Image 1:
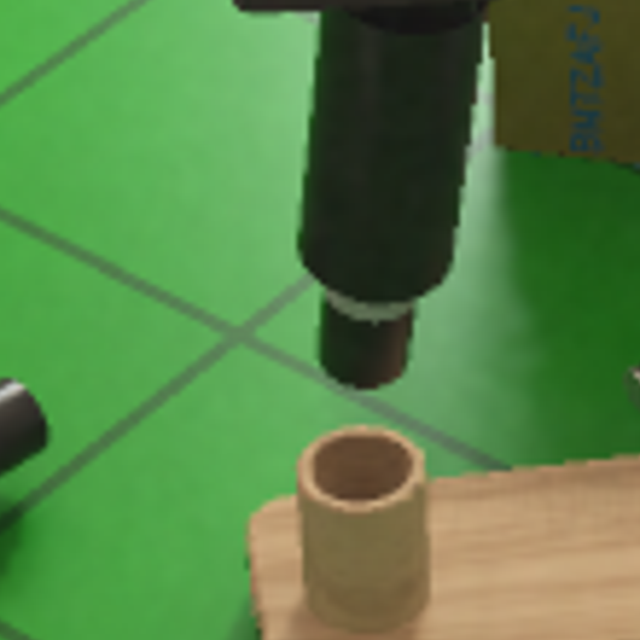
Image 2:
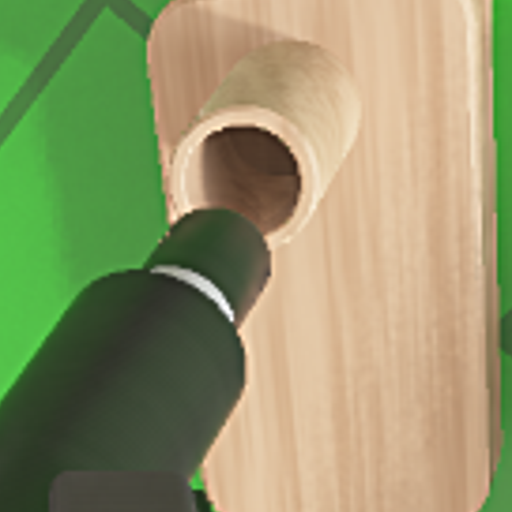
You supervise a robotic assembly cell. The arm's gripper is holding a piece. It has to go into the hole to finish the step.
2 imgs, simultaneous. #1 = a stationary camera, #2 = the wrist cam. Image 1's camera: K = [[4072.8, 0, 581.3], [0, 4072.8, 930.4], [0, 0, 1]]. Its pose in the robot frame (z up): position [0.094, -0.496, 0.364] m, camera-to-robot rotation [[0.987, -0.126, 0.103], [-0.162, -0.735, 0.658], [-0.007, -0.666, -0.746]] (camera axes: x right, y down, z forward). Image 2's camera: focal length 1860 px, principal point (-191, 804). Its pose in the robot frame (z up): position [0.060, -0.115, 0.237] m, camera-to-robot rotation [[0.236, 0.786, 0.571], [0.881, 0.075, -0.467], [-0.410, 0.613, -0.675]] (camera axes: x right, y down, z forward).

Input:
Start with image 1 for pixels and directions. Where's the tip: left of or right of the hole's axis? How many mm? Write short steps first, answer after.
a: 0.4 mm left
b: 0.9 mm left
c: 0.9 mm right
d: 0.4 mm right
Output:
Tip at (362, 357), hole at (360, 466)
Gap along the axis ≈ 14.0 mm
Pushed straight in, it lands at (368, 456)
Its miss has a component of 8.6 px right
Scale that way ≈ 9.22 px/mm
Offset = 8.6 / 9.22 = 0.9 mm
Answer: c

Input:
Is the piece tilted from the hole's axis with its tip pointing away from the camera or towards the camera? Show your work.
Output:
Tip at (362, 357)
30 mm back along its center line: (388, 145)
If it were straight, that would be at (348, 127)
The difference has a component of 16.8 px towards the camera
At about 6.12 px/mm, that's 16.8 / 6.12 = 2.7 mm
Its rear end leans asin(2.7 / 30) = 5° that way, so its tip points away from the camera
Answer: Away

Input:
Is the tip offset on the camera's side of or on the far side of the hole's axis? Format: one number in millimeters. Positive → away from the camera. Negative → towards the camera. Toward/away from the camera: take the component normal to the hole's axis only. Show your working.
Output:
Image 1: tip at (362, 357), hole at (360, 466)
Image 2: tip at (218, 255), hole at (241, 183)
Let g be the gap along the axis, d the offset away from image 1's camera, and s the offset to the right in image 1
s ≈ 0.9 mm
In image 1 it looks 11.5 mm out along the axis: 0.75 g + 0.66 d = 11.5
In image 2 it looks 5.9 mm out along the axis: 0.43 g - 0.5 d + 0.75 s = 5.9
Solving: g = 14.0 mm, d = 1.6 mm
Answer: 1.6

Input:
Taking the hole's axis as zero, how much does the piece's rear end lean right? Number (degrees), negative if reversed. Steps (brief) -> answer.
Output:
Tip at (362, 357)
30 mm back along its center line: (388, 145)
If it were straight, that would be at (348, 127)
The difference has a component of 38.5 px right
At about 9.96 px/mm, that's 38.5 / 9.96 = 3.9 mm
Its rear end leans asin(3.9 / 30) = 7° that way, so its tip points left
Answer: 7

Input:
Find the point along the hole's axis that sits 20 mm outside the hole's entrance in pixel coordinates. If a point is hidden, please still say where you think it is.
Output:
(351, 323)

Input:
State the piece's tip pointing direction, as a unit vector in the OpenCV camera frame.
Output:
[-0.13, 0.60, 0.79]

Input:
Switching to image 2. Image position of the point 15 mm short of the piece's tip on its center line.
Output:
(156, 350)

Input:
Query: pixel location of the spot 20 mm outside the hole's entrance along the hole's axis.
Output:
(181, 273)

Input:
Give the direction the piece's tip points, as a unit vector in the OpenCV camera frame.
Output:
[0.47, -0.69, 0.55]

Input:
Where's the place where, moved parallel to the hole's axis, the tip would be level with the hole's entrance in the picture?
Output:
(258, 193)
